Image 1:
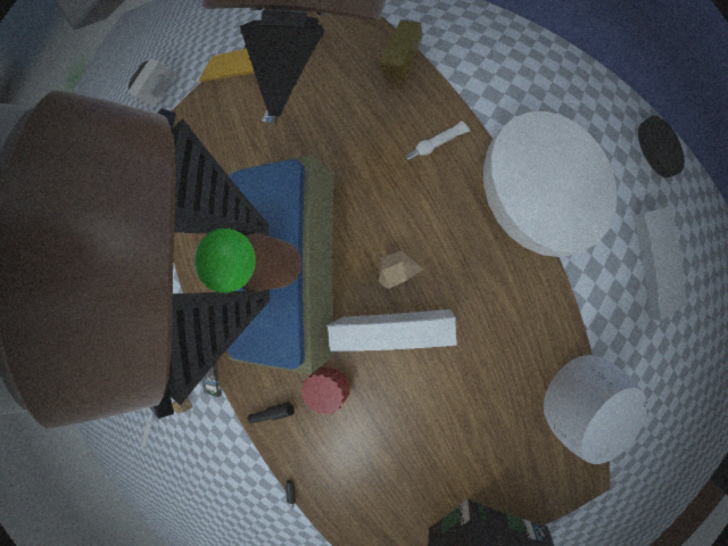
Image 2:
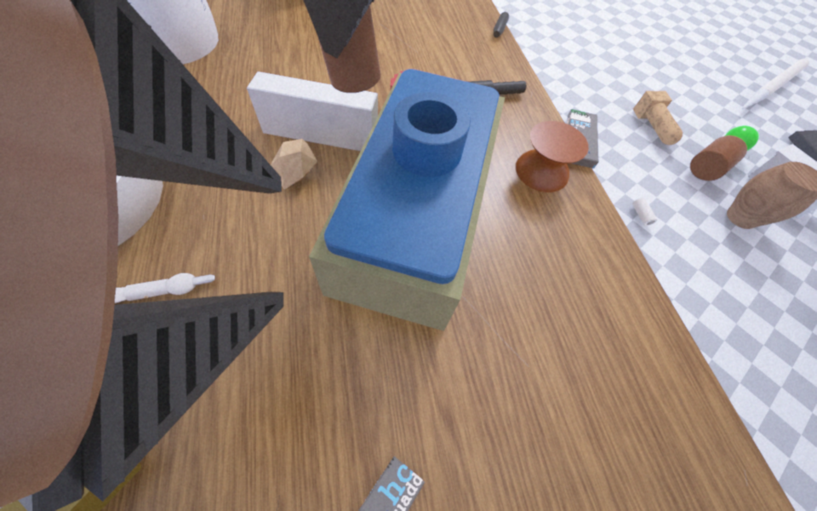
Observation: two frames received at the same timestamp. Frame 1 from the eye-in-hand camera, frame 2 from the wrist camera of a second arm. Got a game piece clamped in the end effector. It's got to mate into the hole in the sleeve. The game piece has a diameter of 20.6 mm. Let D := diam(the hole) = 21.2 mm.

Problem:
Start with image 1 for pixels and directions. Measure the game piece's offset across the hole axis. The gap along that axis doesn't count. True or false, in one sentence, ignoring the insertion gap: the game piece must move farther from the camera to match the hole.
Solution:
True, it must move farther from the camera.
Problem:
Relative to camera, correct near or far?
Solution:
Far
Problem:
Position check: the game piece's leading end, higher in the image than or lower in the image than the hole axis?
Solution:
Higher
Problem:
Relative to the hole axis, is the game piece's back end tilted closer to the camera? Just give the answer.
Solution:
Yes
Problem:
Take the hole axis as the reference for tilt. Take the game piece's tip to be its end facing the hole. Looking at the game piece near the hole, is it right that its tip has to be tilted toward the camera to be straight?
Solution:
Yes
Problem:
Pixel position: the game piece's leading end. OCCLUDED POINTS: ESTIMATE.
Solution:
(279,264)
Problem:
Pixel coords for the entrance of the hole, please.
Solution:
(235,266)
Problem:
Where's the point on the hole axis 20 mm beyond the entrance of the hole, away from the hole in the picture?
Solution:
(209,265)
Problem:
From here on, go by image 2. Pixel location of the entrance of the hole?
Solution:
(432,116)
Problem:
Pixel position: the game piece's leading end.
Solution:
(356,78)
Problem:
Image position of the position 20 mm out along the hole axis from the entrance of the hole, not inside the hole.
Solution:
(439,71)
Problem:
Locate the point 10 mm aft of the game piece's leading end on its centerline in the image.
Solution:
(350,53)
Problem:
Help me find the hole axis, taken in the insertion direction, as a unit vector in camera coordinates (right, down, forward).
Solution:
[-0.07, 0.49, 0.87]
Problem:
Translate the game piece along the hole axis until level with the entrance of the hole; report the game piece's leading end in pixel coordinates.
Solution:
(357,98)
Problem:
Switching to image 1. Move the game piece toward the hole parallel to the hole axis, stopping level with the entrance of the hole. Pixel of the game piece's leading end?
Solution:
(289,264)
